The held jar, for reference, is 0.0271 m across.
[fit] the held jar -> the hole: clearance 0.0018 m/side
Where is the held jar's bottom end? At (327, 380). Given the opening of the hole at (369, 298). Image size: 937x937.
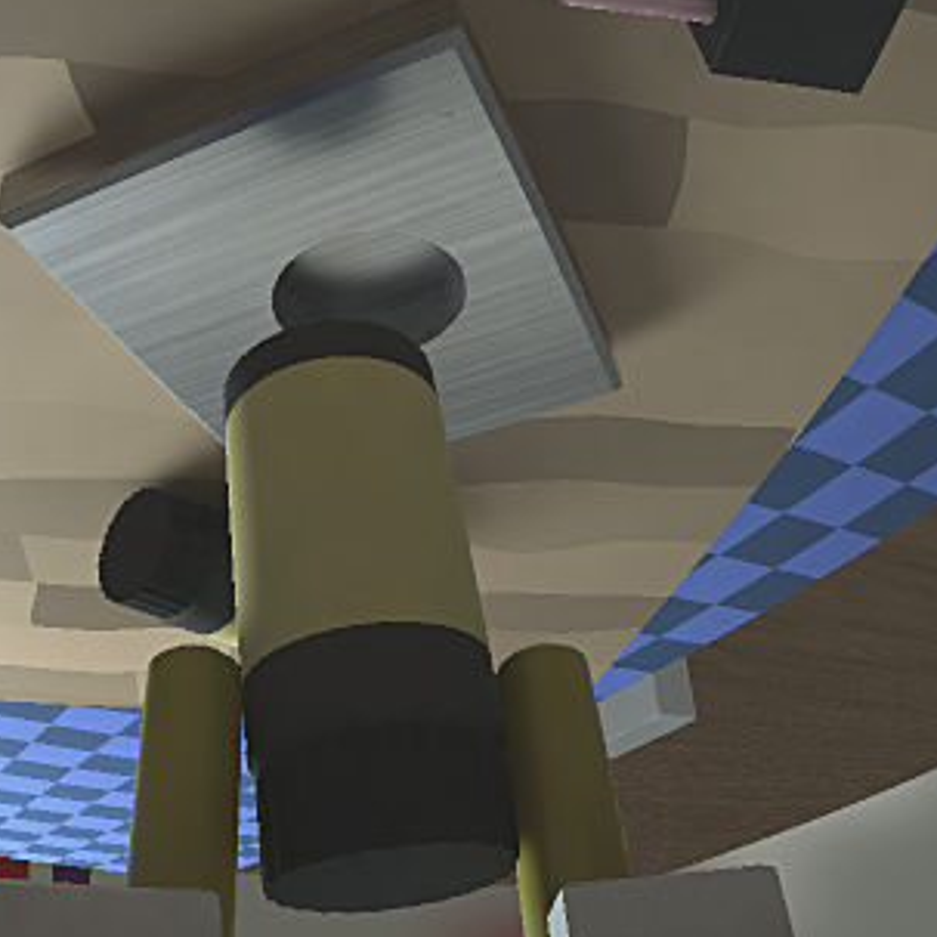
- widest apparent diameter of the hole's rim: 196 px
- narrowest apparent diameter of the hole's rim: 126 px
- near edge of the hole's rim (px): (365, 231)
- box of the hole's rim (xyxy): [271, 231, 466, 358]
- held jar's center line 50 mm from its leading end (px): (375, 743)
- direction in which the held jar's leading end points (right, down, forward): [-0.07, -0.75, 0.66]
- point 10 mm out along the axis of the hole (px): (374, 349)
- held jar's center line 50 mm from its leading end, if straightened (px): (347, 756)
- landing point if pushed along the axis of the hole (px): (317, 229)
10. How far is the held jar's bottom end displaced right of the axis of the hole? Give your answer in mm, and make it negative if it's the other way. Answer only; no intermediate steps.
-7
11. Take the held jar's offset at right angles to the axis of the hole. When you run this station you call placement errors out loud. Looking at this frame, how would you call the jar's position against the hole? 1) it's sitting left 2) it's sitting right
1
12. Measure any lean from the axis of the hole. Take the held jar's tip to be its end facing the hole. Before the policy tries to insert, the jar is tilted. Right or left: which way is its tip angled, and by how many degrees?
Left, 4 degrees
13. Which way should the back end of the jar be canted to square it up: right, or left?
It should be canted left.
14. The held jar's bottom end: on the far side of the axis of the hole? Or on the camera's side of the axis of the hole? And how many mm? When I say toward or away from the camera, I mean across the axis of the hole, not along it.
camera's side, 17 mm
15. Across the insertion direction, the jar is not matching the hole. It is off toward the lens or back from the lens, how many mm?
Toward the lens, 17 mm.
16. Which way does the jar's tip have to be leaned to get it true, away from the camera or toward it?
Toward
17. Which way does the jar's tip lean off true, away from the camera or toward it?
Away
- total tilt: 5 degrees
